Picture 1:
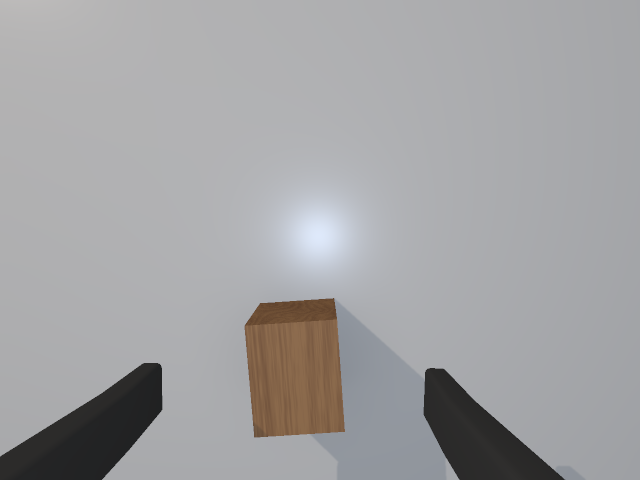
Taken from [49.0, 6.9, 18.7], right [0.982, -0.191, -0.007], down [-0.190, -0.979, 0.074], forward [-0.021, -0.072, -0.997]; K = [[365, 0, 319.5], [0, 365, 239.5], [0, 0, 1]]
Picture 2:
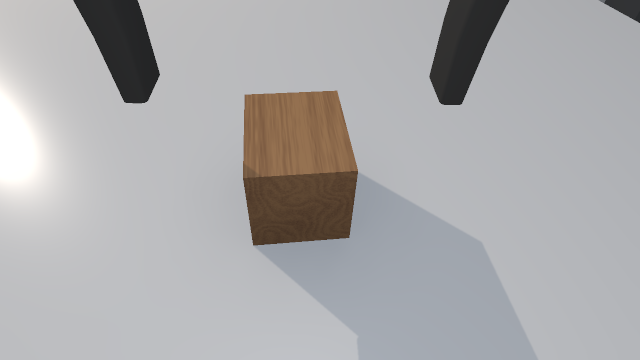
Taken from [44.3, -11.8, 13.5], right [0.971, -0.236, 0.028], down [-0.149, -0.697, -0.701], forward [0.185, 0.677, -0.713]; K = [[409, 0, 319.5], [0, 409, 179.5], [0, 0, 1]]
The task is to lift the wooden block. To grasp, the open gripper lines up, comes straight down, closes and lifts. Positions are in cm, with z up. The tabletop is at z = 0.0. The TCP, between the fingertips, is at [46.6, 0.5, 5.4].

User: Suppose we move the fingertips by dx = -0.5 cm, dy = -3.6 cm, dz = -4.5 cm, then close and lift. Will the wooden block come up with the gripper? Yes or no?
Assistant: No

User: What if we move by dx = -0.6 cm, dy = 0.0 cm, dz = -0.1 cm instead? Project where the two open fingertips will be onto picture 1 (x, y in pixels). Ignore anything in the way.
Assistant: [146, 391] and [407, 396]

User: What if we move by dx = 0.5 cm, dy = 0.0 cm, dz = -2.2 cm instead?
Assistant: [196, 361] and [422, 365]

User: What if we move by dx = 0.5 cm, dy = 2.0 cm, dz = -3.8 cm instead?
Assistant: [197, 308] and [404, 311]

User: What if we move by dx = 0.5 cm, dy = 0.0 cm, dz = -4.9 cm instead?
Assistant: [214, 340] and [407, 343]
